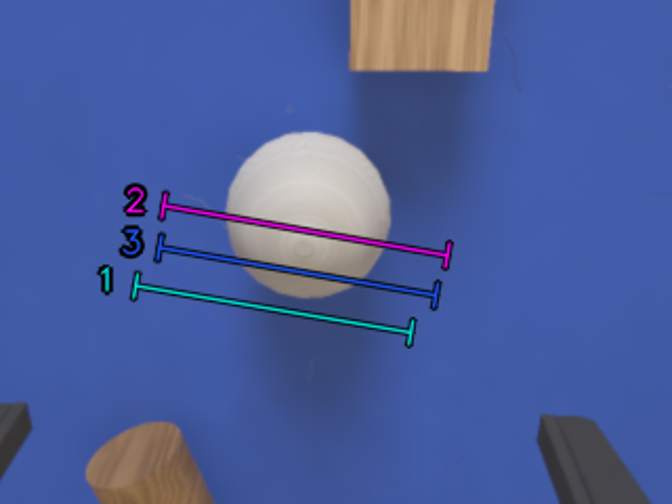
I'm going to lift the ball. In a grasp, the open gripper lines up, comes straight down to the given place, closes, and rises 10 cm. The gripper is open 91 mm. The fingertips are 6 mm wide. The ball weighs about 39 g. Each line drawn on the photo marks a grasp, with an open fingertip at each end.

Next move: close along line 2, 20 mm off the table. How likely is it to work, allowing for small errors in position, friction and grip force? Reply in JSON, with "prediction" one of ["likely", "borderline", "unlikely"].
{"prediction": "likely"}
